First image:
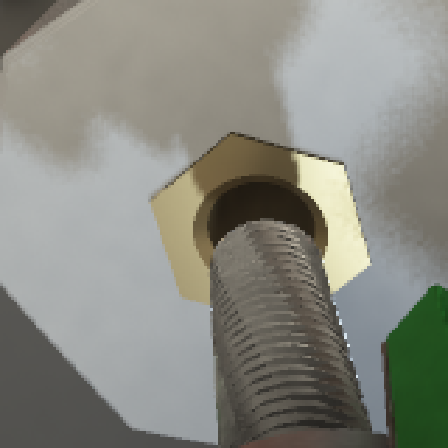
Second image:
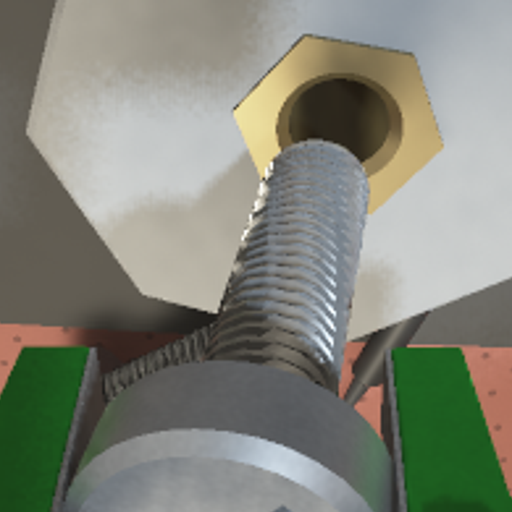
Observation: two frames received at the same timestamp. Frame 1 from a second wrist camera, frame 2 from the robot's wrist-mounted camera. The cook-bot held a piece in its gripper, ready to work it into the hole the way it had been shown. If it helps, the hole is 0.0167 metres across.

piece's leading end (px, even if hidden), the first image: (265, 268)
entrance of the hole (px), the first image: (260, 234)
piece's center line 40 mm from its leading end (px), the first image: (292, 419)
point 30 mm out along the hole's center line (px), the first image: (241, 335)
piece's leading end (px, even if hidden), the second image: (317, 185)
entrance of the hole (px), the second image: (339, 129)
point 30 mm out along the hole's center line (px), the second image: (348, 233)
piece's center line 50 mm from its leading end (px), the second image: (265, 391)
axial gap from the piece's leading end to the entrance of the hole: 17 mm
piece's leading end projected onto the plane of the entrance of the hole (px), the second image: (315, 131)
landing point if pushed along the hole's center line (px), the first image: (273, 216)
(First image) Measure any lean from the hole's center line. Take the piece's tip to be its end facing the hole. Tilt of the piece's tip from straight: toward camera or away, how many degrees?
Away, 5°
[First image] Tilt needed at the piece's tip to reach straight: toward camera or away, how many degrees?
Toward, 5°
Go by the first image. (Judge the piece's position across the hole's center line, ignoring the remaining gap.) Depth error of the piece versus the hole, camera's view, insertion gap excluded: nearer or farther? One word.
nearer
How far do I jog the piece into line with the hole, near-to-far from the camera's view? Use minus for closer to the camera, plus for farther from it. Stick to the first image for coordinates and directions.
+4 mm
